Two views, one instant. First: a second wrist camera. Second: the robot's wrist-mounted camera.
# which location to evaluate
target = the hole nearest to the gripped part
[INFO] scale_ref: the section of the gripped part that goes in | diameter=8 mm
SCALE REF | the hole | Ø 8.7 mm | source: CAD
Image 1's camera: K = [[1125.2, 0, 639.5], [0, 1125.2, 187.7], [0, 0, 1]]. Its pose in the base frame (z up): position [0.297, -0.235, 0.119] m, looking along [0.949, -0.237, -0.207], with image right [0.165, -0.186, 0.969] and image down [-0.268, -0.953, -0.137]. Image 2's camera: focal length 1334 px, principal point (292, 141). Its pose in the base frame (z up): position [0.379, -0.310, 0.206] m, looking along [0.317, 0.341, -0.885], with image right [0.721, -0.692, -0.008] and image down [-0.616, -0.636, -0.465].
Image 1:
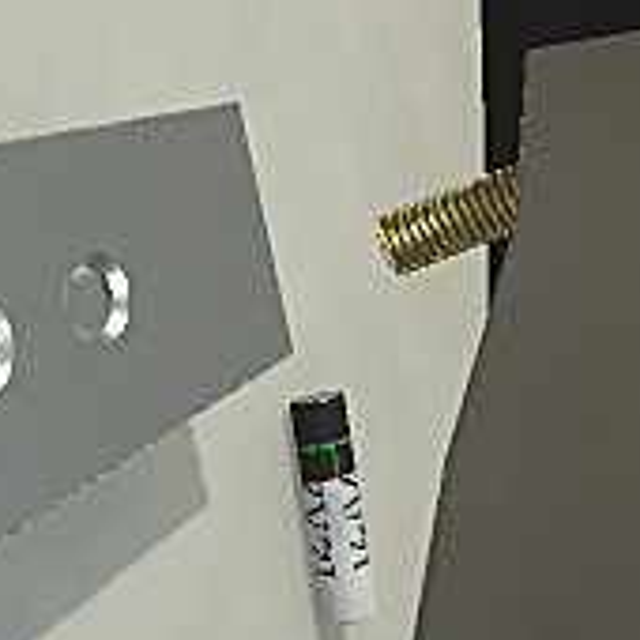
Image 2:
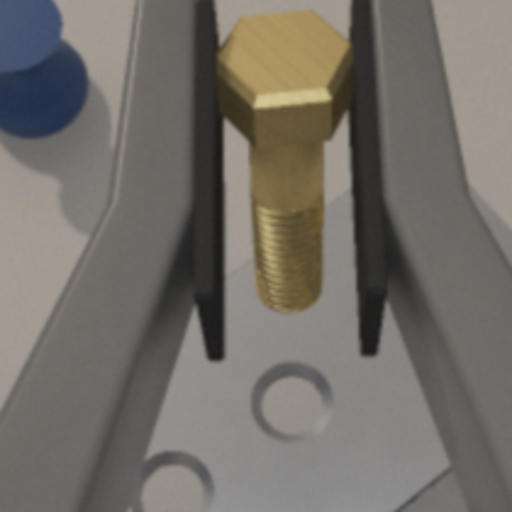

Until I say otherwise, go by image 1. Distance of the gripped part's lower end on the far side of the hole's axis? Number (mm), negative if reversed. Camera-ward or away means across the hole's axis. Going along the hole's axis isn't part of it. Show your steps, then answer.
Image 1: tip at (390, 245), hole at (97, 298)
Image 2: tip at (289, 287), hole at (292, 401)
Let g be the gap along the axis, d the offset away from image 1's camera, and s the offset downward in image 1
s ≈ -1.5 mm
In image 1 it looks 31.6 mm out along the axis: 0.79 g + 0.62 d = 31.6
In image 2 it looks 0.1 mm across the axis (right is positive): 0.89 d + 0.45 s = 0.1
Solving: g = 39.3 mm, d = 0.9 mm
Final answer: 0.9
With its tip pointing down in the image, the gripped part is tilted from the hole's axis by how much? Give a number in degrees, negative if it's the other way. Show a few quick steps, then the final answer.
Tip at (390, 245)
10 mm back along its center line: (467, 216)
If it were straight, that would be at (468, 235)
The difference has a component of 18.9 px up in the image
At about 8.5 px/mm, that's 18.9 / 8.5 = 2.2 mm
Its tail end leans asin(2.2 / 10) = 13° that way, so its tip points down in the image
Final answer: 13
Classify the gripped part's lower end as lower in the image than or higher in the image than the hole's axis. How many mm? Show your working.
Tip at (390, 245), hole at (97, 298)
Gap along the axis ≈ 39.6 mm
Pushed straight in, it lands at (100, 285)
Its miss has a component of 11.8 px up in the image
Scale that way ≈ 7.95 px/mm
Offset = 11.8 / 7.95 = 1.5 mm
Final answer: Higher, 1.5 mm
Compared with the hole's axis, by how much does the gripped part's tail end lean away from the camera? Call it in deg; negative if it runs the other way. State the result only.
7
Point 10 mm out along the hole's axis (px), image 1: (168, 288)
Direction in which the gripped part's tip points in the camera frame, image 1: [-0.93, 0.35, 0.08]
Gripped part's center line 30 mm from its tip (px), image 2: (285, 108)
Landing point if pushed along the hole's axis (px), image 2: (292, 390)
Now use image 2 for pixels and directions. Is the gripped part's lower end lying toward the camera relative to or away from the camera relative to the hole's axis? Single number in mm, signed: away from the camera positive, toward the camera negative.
1.7
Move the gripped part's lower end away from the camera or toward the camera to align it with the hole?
Toward
